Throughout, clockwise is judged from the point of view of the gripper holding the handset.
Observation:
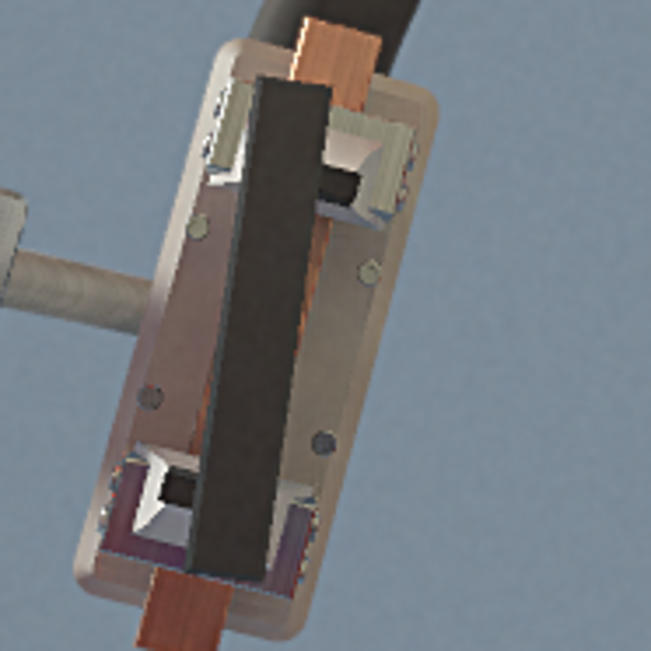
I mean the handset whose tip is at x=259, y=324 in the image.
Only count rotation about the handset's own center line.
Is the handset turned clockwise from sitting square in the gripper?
Yes
